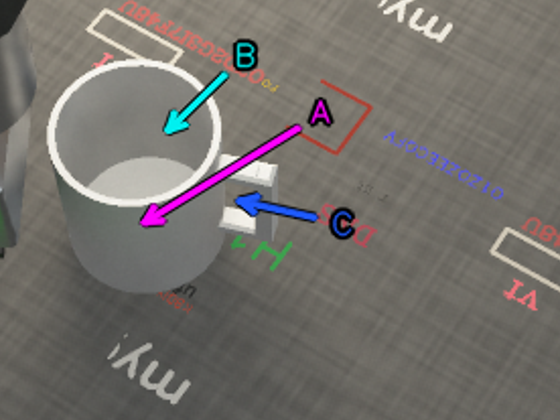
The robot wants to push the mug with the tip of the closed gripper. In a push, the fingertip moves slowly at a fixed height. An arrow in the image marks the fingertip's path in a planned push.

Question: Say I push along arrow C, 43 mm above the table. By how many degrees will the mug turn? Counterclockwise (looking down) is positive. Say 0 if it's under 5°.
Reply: 0
